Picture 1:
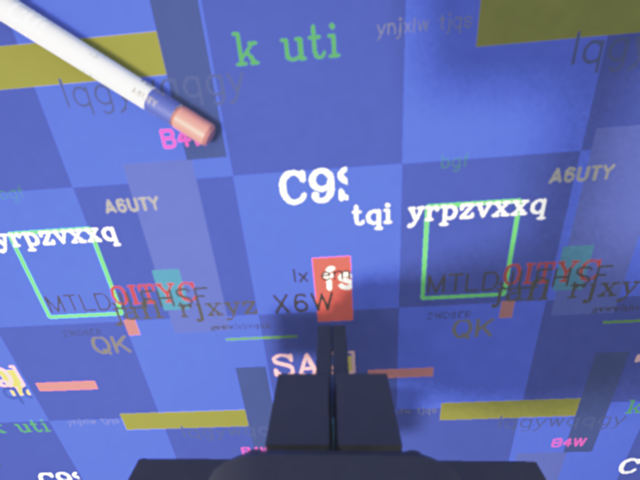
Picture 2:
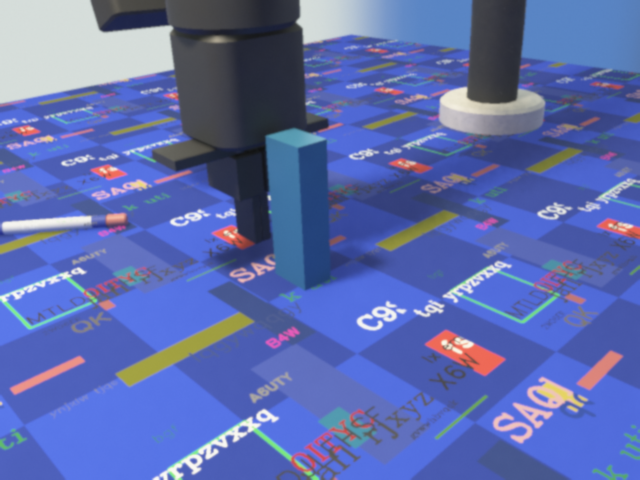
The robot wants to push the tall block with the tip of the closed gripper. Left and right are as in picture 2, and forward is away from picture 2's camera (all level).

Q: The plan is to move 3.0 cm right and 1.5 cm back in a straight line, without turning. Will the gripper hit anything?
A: Yes
